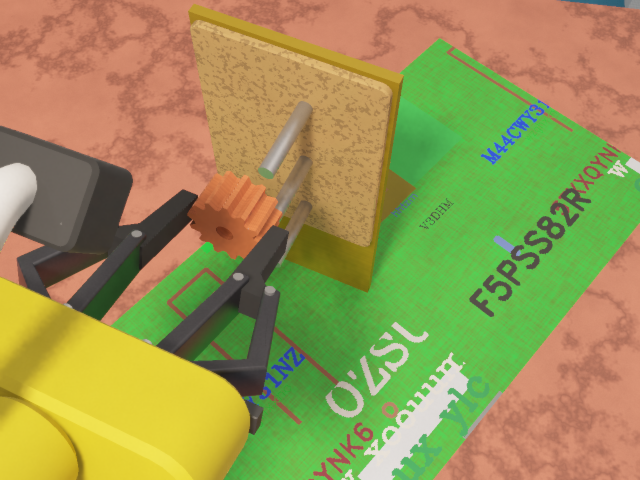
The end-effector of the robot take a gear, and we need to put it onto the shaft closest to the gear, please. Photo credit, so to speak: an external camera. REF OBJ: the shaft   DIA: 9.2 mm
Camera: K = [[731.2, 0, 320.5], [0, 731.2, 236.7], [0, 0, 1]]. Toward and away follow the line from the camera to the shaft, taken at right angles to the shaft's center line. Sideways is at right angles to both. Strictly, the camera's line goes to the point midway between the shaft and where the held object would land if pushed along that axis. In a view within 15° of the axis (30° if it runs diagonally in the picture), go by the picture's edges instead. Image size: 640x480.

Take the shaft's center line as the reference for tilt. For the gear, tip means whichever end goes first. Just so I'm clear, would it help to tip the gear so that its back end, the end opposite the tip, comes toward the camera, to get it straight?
No
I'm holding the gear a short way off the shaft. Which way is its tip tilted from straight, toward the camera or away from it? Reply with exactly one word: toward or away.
away
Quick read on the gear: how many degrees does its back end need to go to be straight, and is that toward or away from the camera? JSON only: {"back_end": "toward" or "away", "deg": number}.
{"back_end": "away", "deg": 6}
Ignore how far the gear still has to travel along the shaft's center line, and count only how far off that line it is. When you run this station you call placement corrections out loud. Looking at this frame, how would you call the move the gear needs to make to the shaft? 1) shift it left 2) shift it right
2
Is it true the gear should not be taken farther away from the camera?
No
